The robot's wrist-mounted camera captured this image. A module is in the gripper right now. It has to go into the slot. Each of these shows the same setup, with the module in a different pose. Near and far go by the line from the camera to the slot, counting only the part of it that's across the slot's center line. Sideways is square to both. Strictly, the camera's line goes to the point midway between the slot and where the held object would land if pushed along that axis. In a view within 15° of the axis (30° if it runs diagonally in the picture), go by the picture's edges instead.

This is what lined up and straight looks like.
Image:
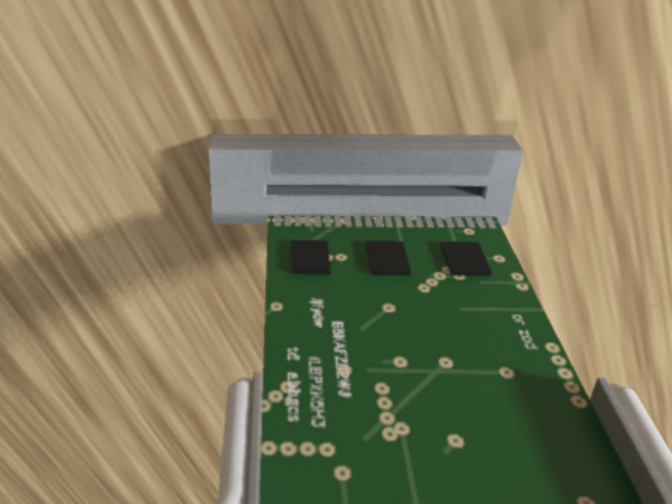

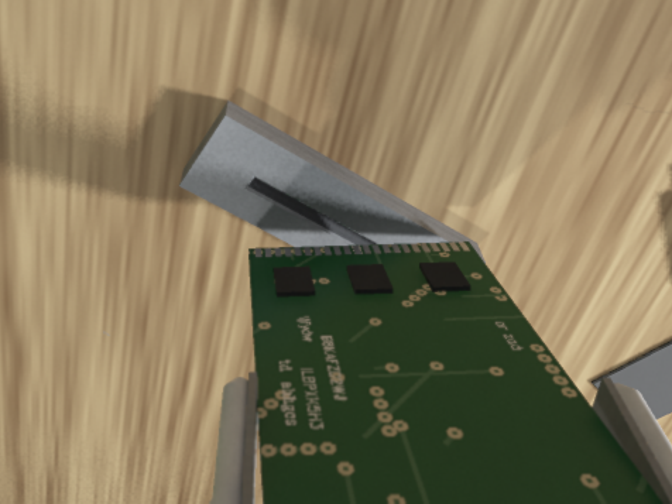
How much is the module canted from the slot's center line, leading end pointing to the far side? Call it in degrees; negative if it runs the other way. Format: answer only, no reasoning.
8

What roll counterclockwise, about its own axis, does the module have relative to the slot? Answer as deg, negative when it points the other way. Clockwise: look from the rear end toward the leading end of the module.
32

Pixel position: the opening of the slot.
[345, 234]

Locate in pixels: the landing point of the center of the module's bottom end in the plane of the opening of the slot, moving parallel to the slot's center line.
[356, 236]

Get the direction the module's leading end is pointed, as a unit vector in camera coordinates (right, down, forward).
[-0.04, -0.36, 0.93]

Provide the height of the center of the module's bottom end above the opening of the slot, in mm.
4.1 mm

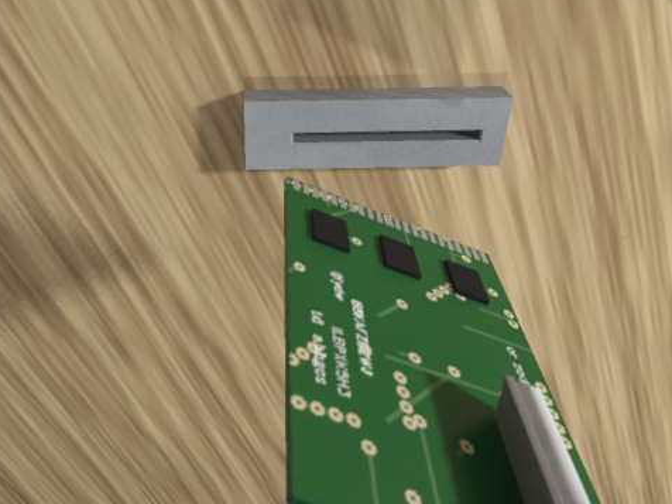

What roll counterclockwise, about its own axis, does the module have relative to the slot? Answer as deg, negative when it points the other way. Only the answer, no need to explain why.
-24

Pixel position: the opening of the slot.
[386, 137]

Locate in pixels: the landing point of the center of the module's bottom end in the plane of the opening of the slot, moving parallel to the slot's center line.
[361, 138]

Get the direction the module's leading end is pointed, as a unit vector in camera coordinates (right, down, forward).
[0.03, -0.49, 0.87]

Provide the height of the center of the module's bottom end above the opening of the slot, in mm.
35.5 mm

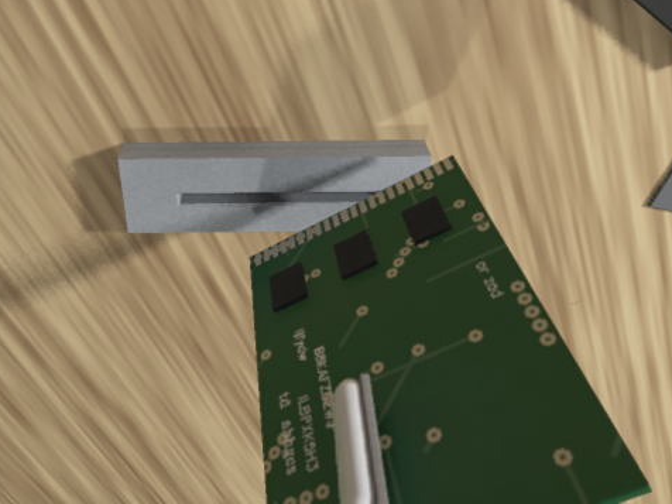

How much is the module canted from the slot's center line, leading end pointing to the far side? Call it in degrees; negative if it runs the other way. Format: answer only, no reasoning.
-2

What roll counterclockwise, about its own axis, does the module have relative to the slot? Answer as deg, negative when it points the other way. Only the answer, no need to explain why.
31

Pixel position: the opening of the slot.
[287, 198]

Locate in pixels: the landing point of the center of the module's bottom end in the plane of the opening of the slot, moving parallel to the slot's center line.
[343, 185]

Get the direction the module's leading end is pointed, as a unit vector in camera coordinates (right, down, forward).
[-0.05, -0.53, 0.84]

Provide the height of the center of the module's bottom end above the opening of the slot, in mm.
9.2 mm

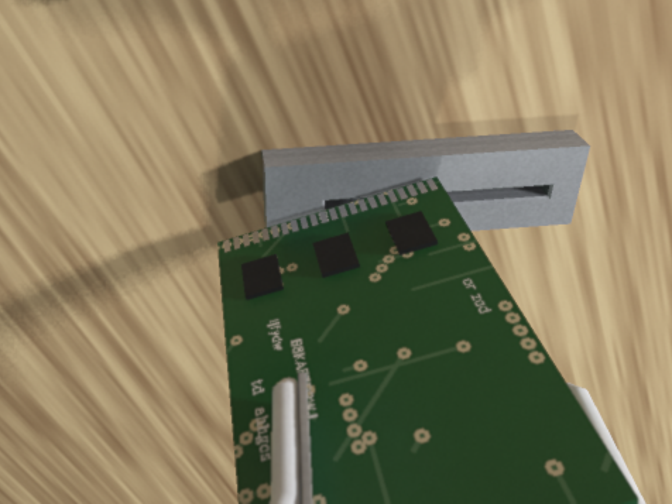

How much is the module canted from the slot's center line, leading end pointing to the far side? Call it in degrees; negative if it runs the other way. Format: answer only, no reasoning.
-3

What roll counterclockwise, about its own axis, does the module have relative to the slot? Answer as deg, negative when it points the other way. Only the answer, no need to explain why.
15

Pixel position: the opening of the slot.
[438, 199]

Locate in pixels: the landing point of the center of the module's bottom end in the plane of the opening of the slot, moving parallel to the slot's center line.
[325, 207]

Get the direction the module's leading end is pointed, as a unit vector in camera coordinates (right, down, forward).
[-0.10, -0.52, 0.85]

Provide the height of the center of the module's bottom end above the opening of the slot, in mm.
1.8 mm

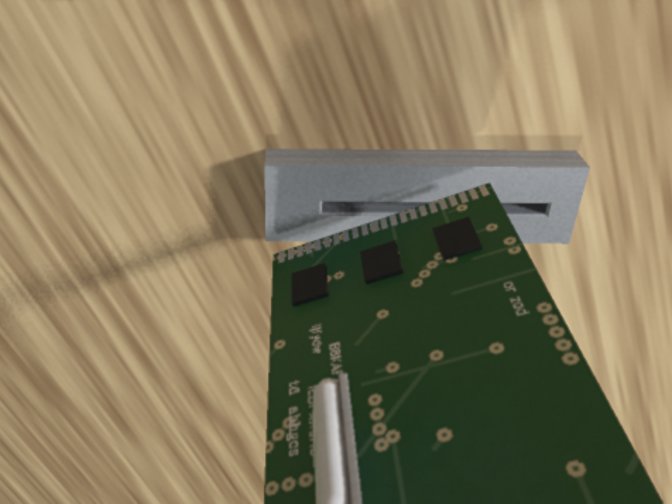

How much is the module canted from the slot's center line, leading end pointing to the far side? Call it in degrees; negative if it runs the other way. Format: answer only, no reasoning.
1

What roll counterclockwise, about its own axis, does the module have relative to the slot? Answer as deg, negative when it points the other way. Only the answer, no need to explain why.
23

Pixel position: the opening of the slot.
[434, 209]

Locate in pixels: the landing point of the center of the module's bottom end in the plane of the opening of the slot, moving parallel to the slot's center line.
[374, 207]

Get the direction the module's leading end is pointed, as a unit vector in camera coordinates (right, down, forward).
[0.04, -0.48, 0.88]

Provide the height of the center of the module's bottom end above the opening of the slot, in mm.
5.3 mm

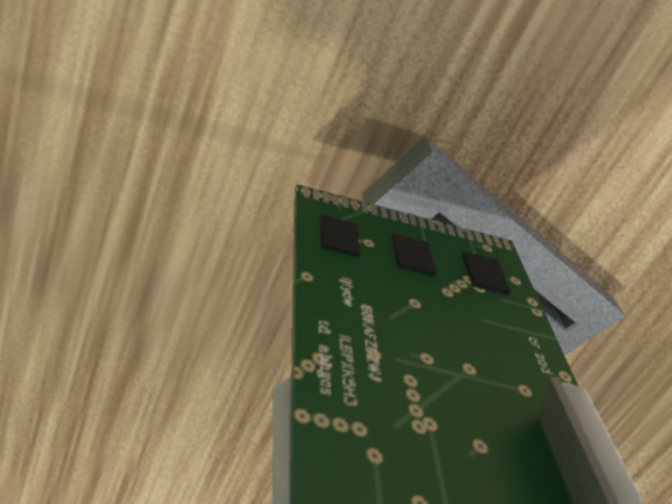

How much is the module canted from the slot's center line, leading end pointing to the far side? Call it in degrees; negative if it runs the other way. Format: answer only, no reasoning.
-1

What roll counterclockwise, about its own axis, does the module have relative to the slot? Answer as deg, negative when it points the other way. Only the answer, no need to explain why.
25

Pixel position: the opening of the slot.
[506, 274]

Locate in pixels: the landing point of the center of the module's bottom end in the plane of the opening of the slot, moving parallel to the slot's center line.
[399, 199]

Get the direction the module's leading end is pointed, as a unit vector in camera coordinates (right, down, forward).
[0.06, -0.51, 0.86]

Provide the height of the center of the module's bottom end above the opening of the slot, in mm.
5.9 mm

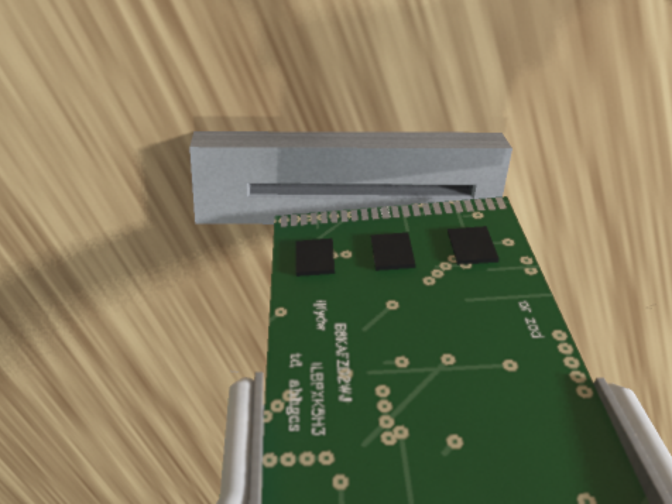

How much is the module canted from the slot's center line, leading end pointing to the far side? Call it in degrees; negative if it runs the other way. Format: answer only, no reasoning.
-3

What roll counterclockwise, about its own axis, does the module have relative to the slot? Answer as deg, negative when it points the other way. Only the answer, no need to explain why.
8

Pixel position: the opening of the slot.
[360, 191]

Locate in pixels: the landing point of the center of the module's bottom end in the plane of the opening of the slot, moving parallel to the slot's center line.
[383, 189]

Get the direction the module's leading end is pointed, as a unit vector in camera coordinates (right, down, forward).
[0.06, -0.54, 0.84]

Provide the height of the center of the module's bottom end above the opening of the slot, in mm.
7.2 mm
